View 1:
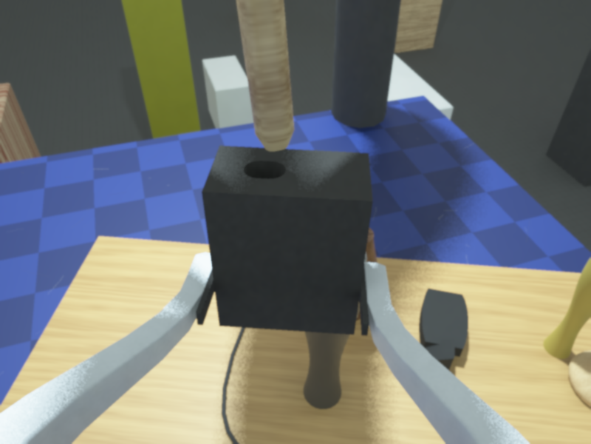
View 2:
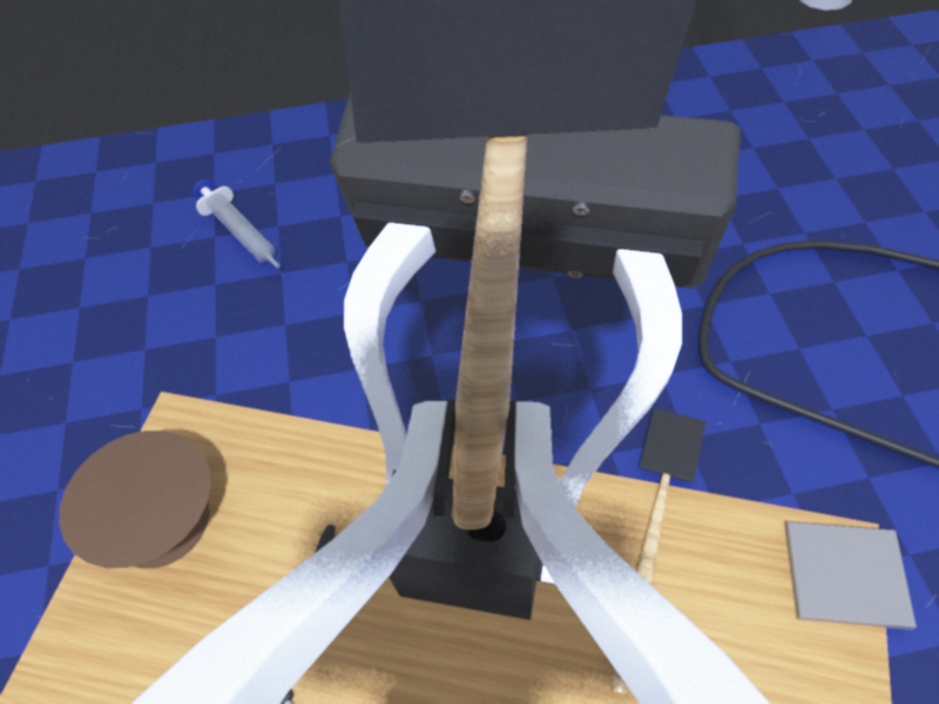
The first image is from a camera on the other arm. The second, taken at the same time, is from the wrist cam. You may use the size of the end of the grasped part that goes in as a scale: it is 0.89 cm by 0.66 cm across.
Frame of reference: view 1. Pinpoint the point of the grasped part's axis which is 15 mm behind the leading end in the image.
(269, 84)

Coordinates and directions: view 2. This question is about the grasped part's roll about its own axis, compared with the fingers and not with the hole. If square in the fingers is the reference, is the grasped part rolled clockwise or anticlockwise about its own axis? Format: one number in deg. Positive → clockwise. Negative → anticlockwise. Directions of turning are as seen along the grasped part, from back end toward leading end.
-8.3

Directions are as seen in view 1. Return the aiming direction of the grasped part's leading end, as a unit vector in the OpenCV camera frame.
[0.06, 0.77, 0.64]

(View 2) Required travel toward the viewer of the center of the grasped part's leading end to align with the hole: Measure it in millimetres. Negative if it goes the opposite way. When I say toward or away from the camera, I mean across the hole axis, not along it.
-0.3

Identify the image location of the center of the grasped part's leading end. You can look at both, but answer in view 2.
(471, 520)

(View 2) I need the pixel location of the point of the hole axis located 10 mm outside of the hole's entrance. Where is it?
(483, 511)

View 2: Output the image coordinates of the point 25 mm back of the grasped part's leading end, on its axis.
(475, 479)

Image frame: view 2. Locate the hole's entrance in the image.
(485, 525)

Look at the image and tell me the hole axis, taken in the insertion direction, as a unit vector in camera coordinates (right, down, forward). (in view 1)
[-0.02, 0.78, 0.62]

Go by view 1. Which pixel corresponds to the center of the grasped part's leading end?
(276, 146)

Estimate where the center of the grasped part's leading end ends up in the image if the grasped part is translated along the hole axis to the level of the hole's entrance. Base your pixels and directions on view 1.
(276, 167)

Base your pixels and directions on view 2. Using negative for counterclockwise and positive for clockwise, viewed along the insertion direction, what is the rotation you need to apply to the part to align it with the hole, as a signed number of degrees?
+17.0°

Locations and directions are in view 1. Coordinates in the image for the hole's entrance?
(264, 169)

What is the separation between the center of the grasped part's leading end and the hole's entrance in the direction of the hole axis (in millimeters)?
5.7 mm

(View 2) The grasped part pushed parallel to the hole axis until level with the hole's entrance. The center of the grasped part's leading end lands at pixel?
(473, 528)

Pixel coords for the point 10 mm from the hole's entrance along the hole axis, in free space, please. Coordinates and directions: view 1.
(263, 131)

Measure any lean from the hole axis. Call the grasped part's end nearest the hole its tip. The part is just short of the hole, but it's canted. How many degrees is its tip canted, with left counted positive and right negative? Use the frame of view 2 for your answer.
+5.0°
